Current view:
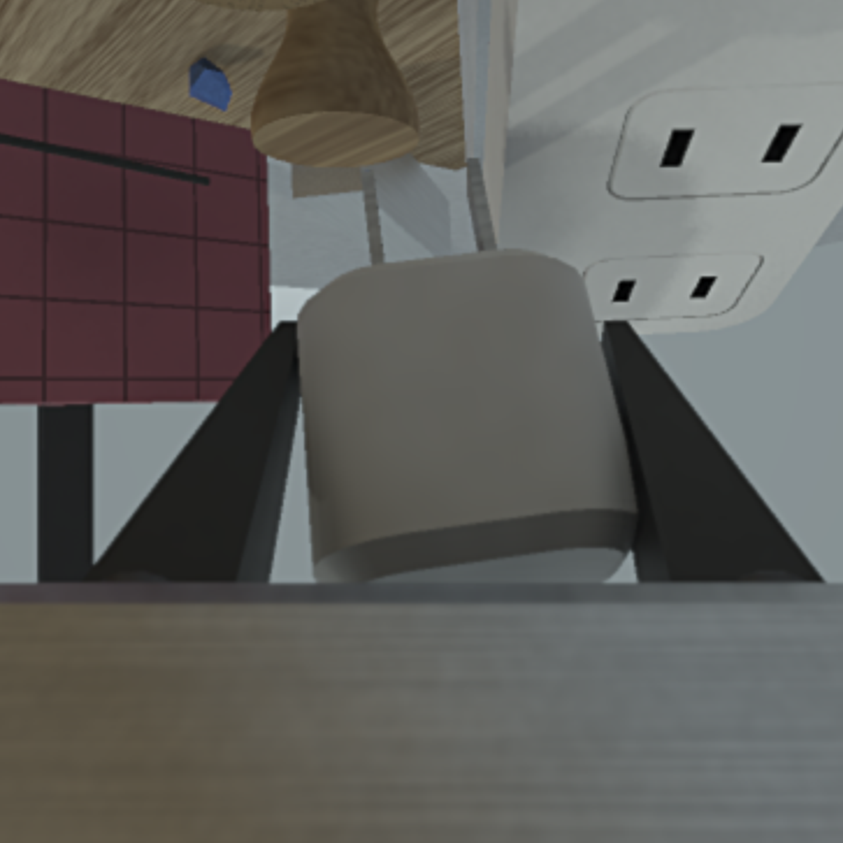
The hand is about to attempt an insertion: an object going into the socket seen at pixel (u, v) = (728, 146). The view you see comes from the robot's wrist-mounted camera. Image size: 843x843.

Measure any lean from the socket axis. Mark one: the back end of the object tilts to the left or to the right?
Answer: right
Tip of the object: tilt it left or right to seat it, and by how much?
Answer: Right by 6°
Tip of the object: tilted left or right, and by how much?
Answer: Left by 6°
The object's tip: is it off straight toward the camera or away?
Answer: Away, by 3°.
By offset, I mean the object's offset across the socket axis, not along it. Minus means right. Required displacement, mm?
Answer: -37 mm
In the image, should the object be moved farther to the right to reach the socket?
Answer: Yes
